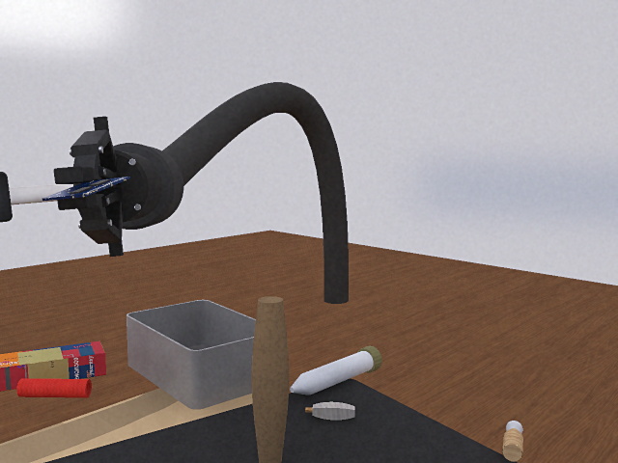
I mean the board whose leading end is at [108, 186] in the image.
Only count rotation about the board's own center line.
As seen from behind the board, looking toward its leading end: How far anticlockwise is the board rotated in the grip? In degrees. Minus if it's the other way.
-15.0
